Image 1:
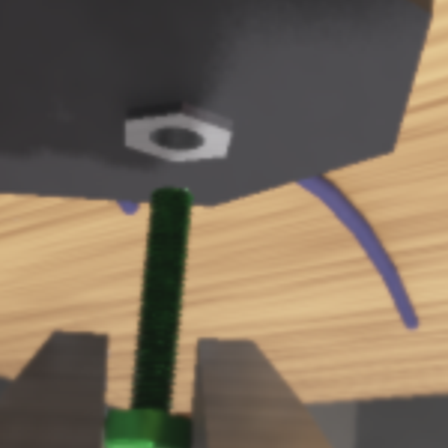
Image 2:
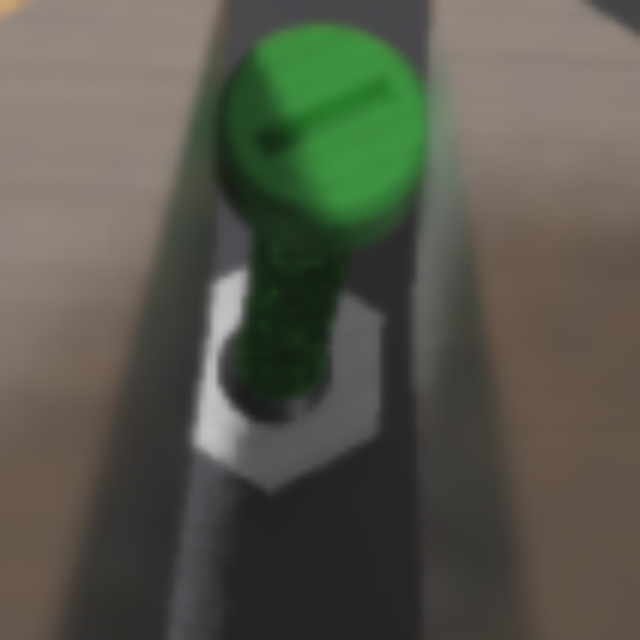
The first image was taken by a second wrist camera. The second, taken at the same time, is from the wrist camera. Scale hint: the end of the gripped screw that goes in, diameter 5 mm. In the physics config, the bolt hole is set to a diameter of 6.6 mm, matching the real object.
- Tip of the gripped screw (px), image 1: (172, 194)
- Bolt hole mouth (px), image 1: (176, 139)
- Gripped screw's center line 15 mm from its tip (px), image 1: (159, 323)
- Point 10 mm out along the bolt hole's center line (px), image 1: (168, 219)
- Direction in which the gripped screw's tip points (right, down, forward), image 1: [0.10, -0.96, 0.27]
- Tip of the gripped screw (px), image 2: (280, 358)
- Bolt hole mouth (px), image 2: (274, 367)
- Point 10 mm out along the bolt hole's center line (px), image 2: (287, 301)
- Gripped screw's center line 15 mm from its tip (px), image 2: (301, 247)
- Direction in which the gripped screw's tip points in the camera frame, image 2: [-0.13, 0.58, 0.81]
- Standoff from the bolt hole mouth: 0.8 cm
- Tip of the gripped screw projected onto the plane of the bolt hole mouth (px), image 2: (270, 407)
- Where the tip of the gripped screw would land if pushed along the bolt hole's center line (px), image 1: (178, 131)
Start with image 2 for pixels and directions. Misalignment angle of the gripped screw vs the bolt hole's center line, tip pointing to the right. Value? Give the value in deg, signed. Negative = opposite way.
0
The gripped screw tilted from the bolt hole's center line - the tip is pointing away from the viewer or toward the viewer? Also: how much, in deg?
0°
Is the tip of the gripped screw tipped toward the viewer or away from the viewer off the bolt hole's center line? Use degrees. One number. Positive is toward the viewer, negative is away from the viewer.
0
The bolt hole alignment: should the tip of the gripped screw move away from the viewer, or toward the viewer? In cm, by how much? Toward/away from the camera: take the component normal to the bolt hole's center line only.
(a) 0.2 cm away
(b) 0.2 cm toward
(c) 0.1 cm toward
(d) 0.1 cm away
a
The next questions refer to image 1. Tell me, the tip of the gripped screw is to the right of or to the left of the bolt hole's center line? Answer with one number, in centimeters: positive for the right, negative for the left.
0.0
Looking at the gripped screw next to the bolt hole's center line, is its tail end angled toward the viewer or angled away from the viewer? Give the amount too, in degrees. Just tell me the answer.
0°
